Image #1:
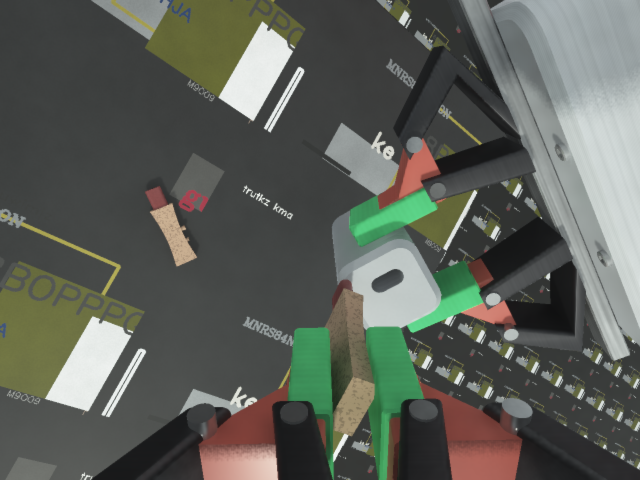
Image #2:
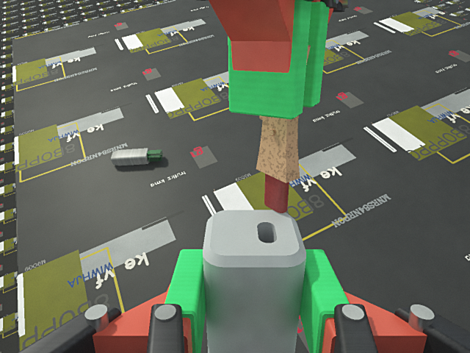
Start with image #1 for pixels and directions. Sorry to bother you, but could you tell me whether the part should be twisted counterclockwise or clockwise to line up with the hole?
Clockwise
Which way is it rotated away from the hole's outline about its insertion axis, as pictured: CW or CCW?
CCW
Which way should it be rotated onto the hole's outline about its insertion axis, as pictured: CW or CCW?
CW
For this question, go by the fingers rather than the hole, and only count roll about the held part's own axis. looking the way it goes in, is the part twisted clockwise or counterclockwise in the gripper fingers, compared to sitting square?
clockwise
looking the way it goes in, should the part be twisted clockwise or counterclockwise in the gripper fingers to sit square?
counterclockwise
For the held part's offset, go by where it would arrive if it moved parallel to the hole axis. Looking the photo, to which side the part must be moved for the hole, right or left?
Right
